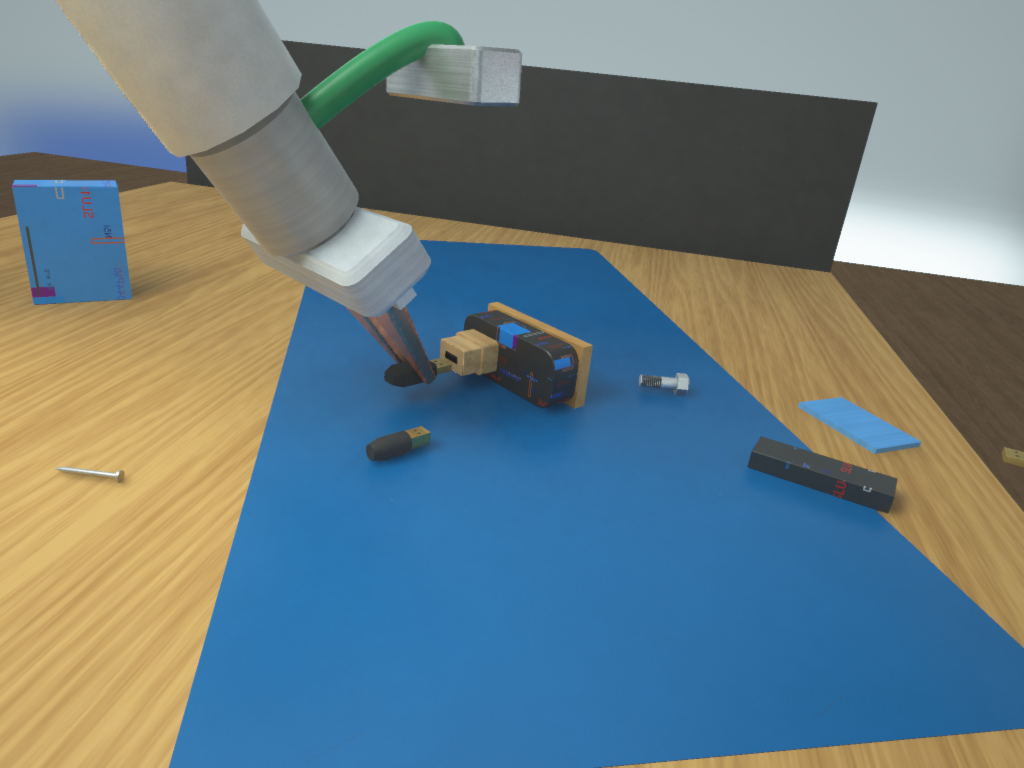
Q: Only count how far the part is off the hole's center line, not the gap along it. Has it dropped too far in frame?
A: Yes

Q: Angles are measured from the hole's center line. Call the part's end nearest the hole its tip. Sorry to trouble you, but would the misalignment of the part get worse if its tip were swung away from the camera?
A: Yes

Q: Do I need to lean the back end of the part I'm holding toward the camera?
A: No.

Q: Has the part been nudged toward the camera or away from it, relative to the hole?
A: Away from it
